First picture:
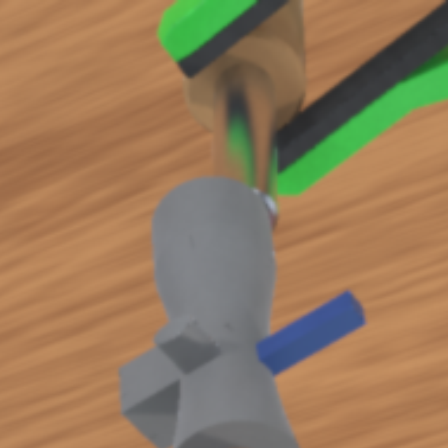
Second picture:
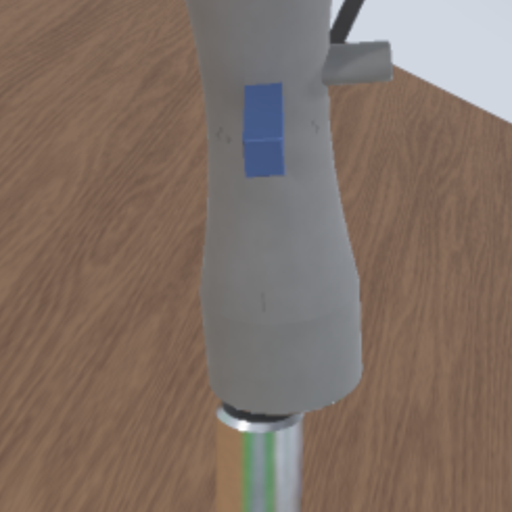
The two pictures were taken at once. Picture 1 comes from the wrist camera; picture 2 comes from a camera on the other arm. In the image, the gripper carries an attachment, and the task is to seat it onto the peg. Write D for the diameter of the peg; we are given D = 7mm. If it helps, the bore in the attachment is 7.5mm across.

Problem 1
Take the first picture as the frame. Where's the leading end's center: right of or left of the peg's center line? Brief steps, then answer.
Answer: Leading end at (210, 225), peg at (244, 219)
Gap along the axis ≈ 1.0 mm
Pushed straight on, it lands at (210, 219)
Its miss has a component of 33.8 px left
Scale that way ≈ 9.7 px/mm
Offset = 33.8 / 9.7 = 3.5 mm
Answer: left
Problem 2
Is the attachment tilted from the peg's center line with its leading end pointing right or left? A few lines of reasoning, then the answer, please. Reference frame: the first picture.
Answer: Leading end at (210, 225)
30 mm back along its center line: (231, 424)
If it were straight, that would be at (205, 413)
The difference has a component of 26.2 px right
At about 10.99 px/mm, that's 26.2 / 10.99 = 2.4 mm
Its rear end leans asin(2.4 / 30) = 5° that way, so its leading end points left
Answer: left
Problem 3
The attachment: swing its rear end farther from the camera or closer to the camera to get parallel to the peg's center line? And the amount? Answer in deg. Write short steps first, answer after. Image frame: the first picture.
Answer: If it were straight, the attachment would be seen about 34° from end-on
It's seen about 36° from end-on
Its rear end leans 36 - 34 = 2° farther from the camera, so its leading end points closer to the camera
Answer: 2° closer
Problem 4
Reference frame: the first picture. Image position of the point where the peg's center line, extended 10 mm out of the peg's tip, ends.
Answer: (244, 276)
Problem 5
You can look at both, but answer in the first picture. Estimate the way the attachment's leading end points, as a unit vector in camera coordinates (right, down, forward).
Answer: [-0.08, -0.76, 0.64]
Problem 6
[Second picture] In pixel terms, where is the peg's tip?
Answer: (260, 404)
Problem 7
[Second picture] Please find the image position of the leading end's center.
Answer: (285, 376)
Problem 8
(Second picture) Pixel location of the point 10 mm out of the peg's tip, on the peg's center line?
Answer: (262, 287)
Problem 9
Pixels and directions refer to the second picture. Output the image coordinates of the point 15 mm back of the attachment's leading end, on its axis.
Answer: (273, 201)
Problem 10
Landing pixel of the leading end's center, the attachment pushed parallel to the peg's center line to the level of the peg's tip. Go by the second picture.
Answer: (285, 387)
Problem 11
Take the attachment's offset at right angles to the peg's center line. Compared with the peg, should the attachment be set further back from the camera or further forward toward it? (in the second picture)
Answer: Further forward
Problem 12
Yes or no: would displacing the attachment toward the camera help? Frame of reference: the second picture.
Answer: Yes
